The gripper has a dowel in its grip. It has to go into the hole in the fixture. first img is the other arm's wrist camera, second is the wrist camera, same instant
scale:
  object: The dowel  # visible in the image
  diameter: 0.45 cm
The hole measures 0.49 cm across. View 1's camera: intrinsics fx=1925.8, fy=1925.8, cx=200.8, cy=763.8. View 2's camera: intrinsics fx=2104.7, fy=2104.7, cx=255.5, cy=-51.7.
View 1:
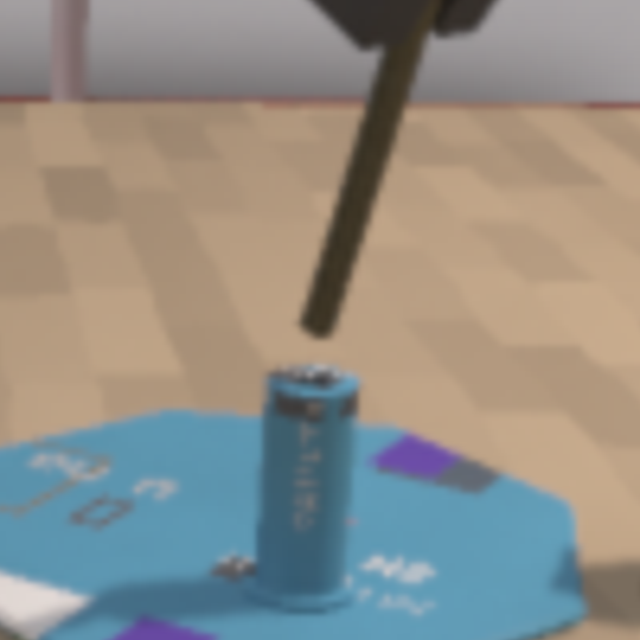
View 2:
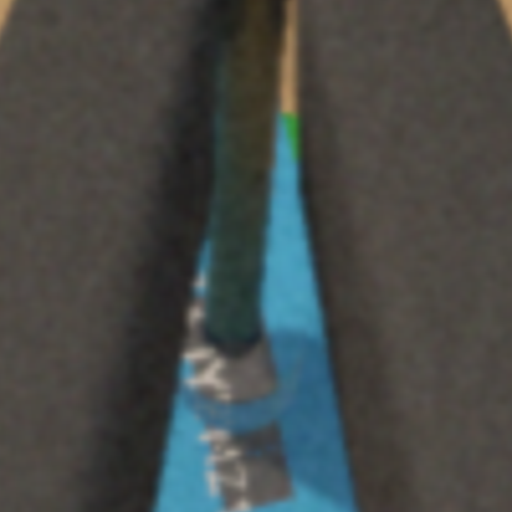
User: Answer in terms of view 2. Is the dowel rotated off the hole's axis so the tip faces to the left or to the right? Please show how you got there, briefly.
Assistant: Tip at (233, 314)
30 mm back along its center line: (246, 113)
If it were straight, that would be at (228, 244)
The difference has a component of 17.5 px to the right
At about 15.36 px/mm, that's 17.5 / 15.36 = 1.1 mm
Its rear end leans asin(1.1 / 30) = 2° that way, so its tip points to the left
Answer: left
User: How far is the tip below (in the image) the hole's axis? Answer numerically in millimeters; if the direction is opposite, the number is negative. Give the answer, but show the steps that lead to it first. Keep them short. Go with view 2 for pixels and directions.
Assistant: Tip at (233, 314), hole at (233, 326)
Gap along the axis ≈ 6.6 mm
Pushed straight in, it lands at (233, 326)
Its miss has a component of 0.3 px toward the top of the picture
Scale that way ≈ 12.48 px/mm
Offset = 0.3 / 12.48 = 0.0 mm
Answer: 0.0
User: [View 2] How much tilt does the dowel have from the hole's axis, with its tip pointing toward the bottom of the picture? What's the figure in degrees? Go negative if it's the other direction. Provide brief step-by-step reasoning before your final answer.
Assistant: Tip at (233, 314)
30 mm back along its center line: (246, 113)
If it were straight, that would be at (228, 244)
The difference has a component of 136.2 px toward the top of the picture
At about 15.12 px/mm, that's 136.2 / 15.12 = 9.0 mm
Its rear end leans asin(9.0 / 30) = 17° that way, so its tip points toward the bottom of the picture
Answer: 17
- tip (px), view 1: (316, 328)
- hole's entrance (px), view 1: (312, 380)
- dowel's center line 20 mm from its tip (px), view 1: (363, 178)
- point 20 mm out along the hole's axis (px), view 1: (323, 216)
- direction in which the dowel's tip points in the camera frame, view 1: [-0.23, 0.70, 0.67]
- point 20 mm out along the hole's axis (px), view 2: (230, 286)
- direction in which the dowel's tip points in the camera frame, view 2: [-0.04, 0.58, 0.81]
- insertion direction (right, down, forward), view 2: [0.00, 0.31, 0.95]
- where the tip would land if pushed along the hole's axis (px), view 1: (312, 380)
